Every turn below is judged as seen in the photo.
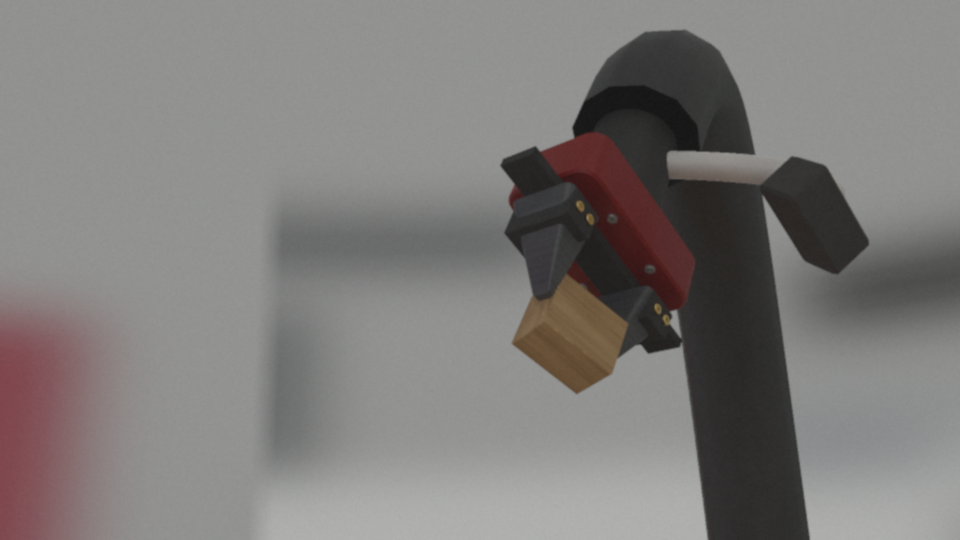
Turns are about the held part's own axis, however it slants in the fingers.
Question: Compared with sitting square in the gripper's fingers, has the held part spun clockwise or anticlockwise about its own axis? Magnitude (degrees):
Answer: Anticlockwise, 18°
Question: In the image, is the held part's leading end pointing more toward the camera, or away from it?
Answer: Toward
